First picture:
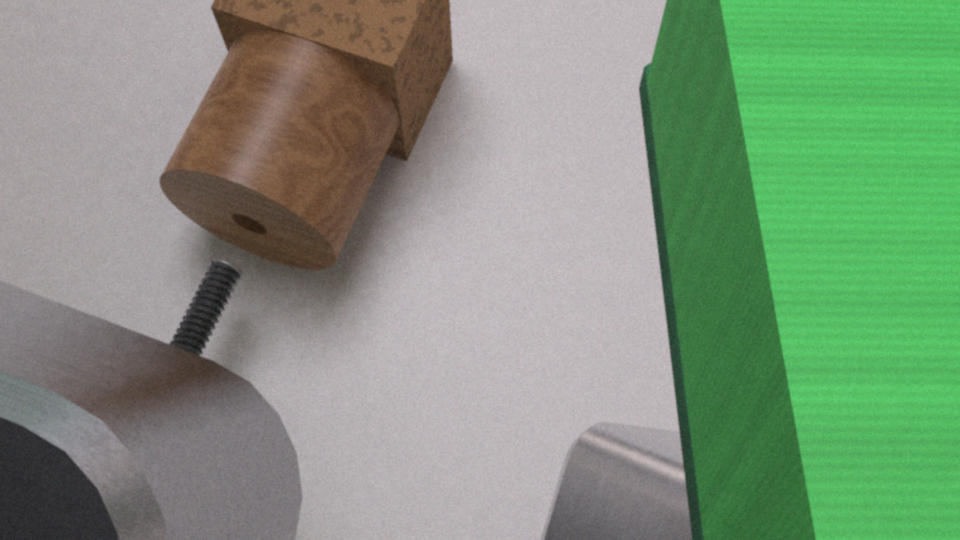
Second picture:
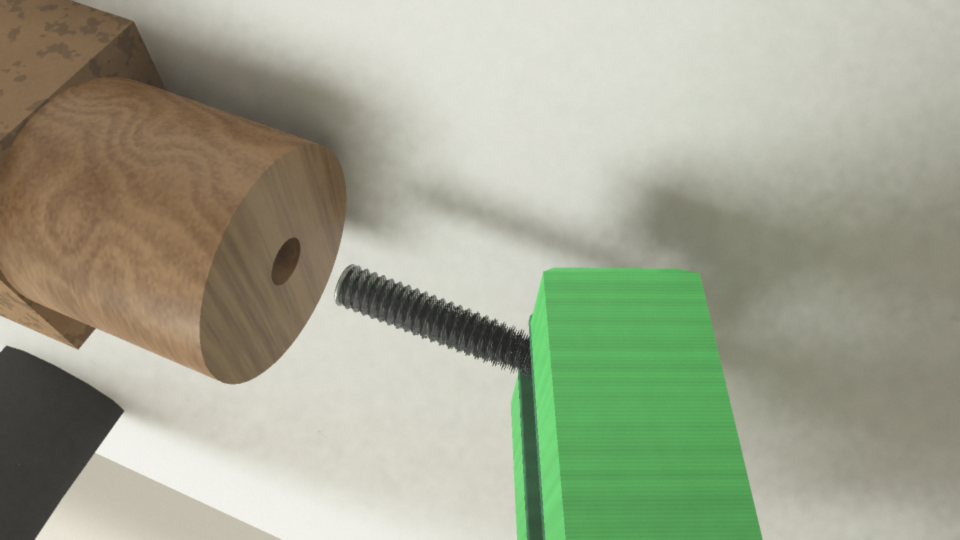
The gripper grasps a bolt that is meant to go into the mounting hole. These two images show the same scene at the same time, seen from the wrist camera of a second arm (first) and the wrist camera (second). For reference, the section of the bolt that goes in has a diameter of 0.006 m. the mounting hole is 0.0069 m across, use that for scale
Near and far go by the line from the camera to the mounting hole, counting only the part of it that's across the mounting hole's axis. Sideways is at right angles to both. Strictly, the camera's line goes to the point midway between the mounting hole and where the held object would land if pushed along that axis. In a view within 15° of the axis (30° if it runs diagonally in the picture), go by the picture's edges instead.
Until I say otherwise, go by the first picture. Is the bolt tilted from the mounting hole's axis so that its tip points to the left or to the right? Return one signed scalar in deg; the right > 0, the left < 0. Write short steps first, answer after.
Tip at (227, 266)
10 mm back along its center line: (202, 316)
If it were straight, that would be at (202, 316)
The difference has a component of 0.3 px to the left
At about 5.95 px/mm, that's 0.3 / 5.95 = 0.1 mm
Its tail end leans asin(0.1 / 10) = 1° that way, so its tip points to the right
Answer: 1

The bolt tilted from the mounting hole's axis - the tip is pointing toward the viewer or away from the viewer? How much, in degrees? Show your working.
If it were straight, the bolt would be seen about 75° from end-on
It's seen about 75° from end-on
Its tail end leans 75 - 75 = 0°
Answer: 0 degrees

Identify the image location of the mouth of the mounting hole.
(249, 224)

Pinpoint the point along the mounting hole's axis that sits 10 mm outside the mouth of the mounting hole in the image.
(224, 272)

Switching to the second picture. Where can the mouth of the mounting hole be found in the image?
(286, 261)

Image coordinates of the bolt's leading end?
(344, 283)

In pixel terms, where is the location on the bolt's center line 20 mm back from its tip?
(484, 338)

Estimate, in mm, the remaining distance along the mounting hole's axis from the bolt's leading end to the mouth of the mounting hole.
8.7 mm

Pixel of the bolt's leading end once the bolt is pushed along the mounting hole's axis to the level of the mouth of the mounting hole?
(286, 261)

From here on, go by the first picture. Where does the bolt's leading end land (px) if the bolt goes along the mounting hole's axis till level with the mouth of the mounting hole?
(249, 224)
